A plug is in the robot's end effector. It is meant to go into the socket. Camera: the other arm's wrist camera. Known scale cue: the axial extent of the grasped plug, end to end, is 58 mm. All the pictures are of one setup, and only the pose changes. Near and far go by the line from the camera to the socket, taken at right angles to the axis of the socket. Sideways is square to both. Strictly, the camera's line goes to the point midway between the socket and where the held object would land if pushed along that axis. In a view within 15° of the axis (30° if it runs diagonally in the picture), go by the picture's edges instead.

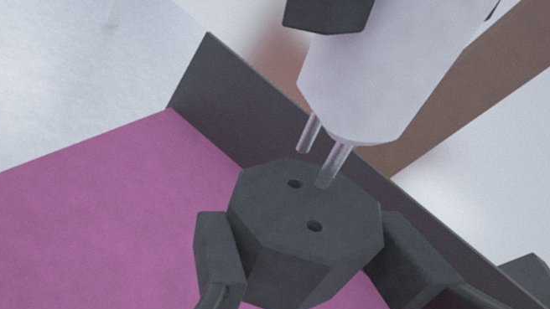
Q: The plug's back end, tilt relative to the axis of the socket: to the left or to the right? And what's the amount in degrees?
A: 0.0°
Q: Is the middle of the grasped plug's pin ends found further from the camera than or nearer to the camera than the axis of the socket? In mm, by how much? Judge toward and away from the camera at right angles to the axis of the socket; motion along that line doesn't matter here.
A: 14.8 mm further

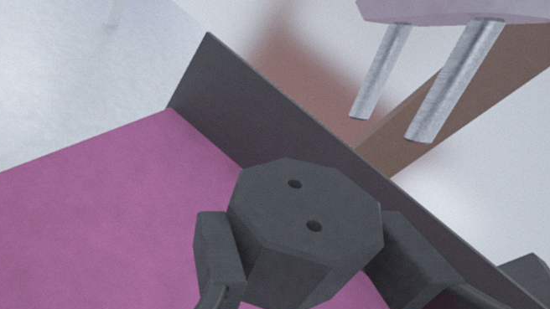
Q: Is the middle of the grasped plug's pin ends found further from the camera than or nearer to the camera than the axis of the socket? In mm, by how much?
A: 7.2 mm nearer

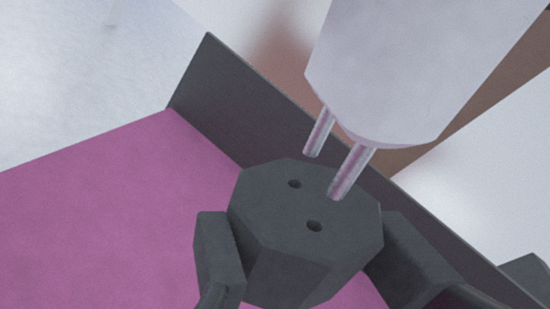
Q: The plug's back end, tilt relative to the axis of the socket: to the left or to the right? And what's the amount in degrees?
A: 0.4° left
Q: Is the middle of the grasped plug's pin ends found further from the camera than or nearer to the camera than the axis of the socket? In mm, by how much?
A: 0.0 mm

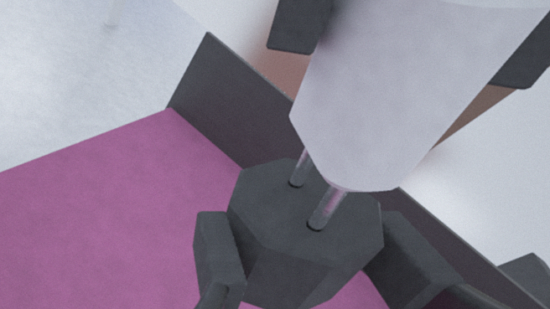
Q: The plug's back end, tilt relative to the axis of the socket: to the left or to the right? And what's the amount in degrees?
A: 0.1° right
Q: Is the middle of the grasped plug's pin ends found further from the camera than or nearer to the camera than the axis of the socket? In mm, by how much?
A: 0.1 mm nearer

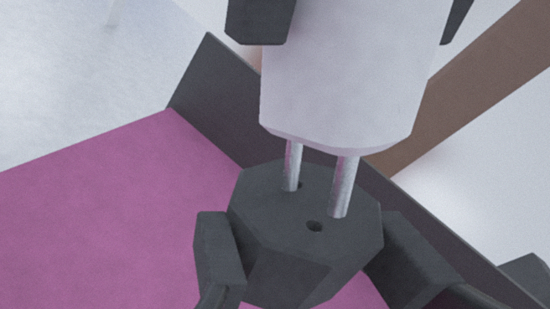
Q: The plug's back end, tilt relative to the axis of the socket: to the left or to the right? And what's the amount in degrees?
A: 17.6° left
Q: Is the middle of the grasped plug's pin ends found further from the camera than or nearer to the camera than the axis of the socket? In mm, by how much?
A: 4.8 mm nearer

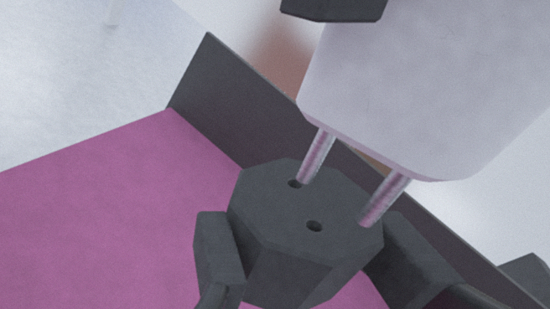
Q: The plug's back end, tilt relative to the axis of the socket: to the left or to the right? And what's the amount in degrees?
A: 0.0°
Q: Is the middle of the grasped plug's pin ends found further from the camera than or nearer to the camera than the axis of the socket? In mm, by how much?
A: 8.0 mm nearer

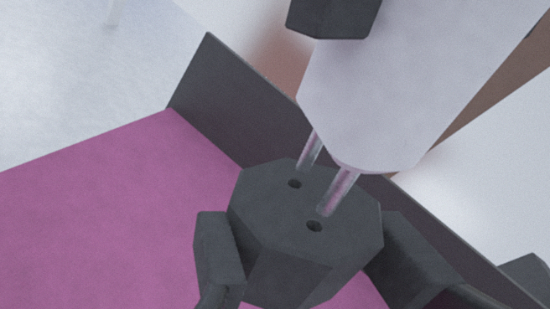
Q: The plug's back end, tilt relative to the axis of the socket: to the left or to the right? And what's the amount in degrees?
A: 0.0°
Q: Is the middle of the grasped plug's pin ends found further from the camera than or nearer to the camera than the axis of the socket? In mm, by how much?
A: 0.0 mm

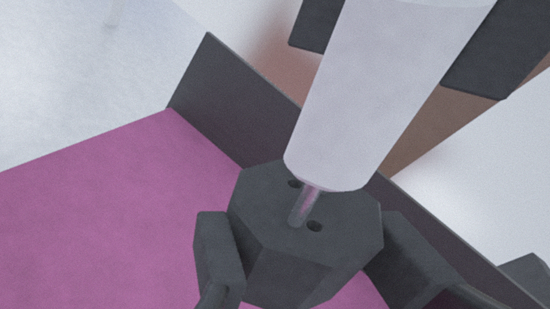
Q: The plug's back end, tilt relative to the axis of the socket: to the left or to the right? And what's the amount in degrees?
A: 0.8° left
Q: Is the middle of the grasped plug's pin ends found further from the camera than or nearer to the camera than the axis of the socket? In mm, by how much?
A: 1.4 mm nearer
